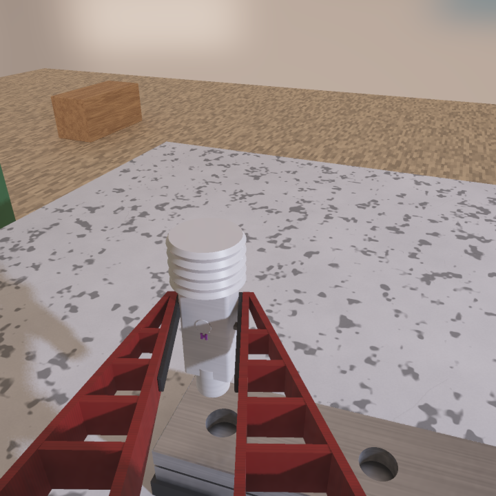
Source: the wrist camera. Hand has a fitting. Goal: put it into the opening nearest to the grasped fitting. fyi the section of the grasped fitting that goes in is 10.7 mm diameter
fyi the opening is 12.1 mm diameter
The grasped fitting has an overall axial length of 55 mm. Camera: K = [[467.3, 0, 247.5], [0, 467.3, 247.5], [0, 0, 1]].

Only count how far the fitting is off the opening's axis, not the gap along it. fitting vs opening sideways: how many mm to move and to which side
2.7 mm, right

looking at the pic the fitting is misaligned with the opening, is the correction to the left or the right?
to the right

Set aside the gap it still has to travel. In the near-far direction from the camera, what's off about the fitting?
It's too near the camera.
